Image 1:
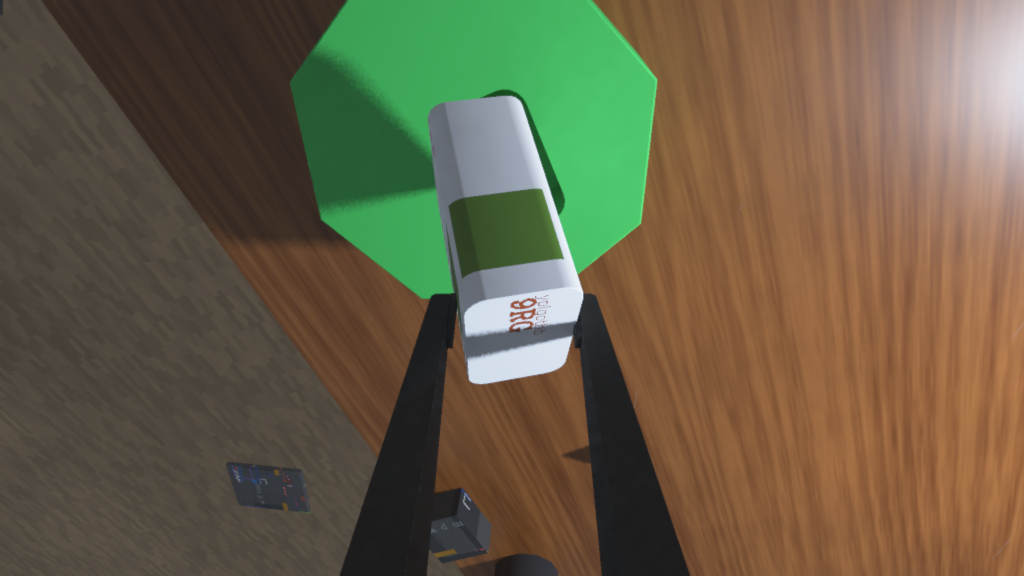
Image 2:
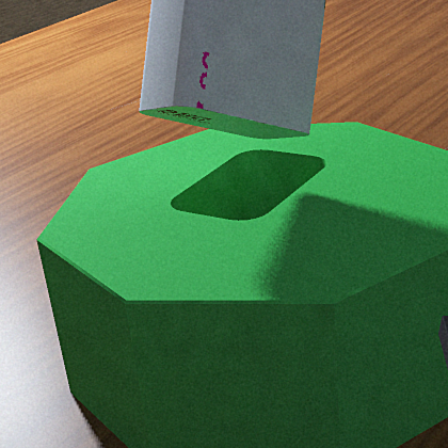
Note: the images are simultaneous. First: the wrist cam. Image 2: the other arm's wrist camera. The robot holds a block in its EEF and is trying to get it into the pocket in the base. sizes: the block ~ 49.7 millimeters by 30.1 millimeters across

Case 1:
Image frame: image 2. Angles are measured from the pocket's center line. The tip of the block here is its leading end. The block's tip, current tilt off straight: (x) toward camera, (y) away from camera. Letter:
x
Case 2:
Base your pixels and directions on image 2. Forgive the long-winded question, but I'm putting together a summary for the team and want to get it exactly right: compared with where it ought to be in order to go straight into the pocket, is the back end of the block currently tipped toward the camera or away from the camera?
Away
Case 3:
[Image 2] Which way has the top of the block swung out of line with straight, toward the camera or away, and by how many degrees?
Away from the camera, 28°
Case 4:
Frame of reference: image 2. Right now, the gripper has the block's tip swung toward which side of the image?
Left
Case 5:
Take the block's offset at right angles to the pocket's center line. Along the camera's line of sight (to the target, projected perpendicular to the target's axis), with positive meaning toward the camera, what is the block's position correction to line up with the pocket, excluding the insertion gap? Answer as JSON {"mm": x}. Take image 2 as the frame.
{"mm": -12.3}
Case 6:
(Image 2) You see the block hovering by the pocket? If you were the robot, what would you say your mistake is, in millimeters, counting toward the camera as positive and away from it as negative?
+12.3 mm
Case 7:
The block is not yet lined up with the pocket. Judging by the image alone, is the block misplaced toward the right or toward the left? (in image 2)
Toward the left
